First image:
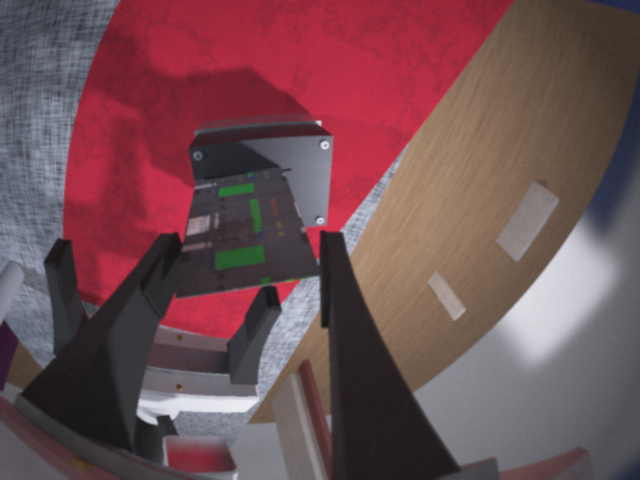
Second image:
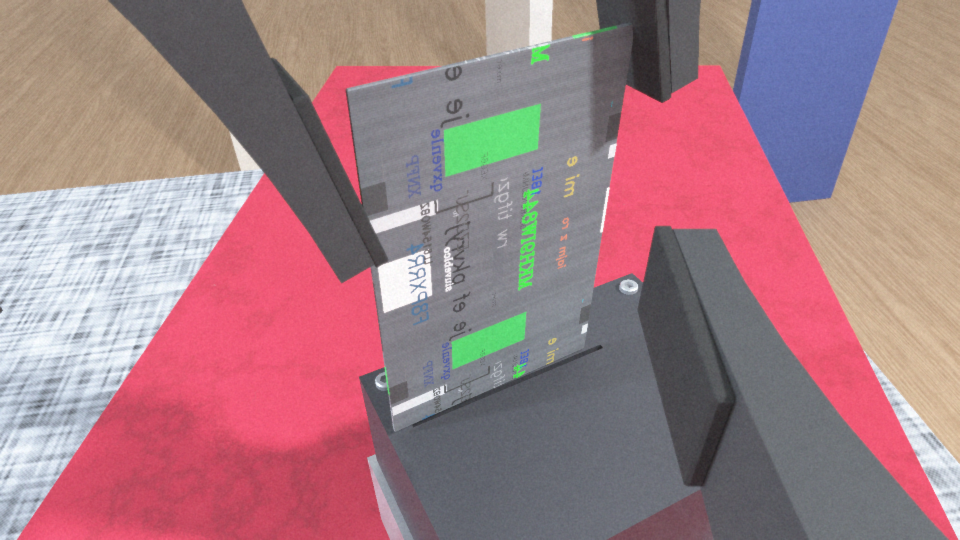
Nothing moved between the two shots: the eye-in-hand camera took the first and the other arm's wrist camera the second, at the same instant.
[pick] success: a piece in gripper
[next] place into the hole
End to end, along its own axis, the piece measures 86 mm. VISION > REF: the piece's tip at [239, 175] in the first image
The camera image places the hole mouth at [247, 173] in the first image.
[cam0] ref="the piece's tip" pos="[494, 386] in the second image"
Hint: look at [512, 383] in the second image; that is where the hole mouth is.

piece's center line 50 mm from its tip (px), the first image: [241, 225]
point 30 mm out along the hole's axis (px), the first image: [248, 195]
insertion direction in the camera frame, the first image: [-0.24, -0.62, 0.74]
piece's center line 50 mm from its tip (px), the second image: [498, 227]
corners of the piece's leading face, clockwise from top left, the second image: [398, 427], [577, 348], [579, 350], [400, 430]
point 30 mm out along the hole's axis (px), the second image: [511, 292]
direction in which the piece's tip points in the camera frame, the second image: [0.00, 0.75, 0.66]
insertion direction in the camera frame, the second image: [0.04, 0.78, 0.62]
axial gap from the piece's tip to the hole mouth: 0.0014 m
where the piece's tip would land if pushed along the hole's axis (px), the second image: [494, 390]
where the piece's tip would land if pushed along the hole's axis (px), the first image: [239, 174]
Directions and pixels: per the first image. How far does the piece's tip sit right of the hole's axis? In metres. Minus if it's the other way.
-0.0050
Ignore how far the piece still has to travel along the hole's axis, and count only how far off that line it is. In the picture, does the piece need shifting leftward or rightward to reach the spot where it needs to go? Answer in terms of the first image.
It needs shifting rightward.
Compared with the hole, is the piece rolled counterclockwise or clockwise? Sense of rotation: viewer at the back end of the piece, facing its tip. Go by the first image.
counterclockwise
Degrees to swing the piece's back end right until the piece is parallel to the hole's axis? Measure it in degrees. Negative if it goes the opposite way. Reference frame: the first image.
-1
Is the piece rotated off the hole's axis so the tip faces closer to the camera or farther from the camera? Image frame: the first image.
closer
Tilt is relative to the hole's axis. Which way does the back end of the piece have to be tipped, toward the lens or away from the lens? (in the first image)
Toward the lens
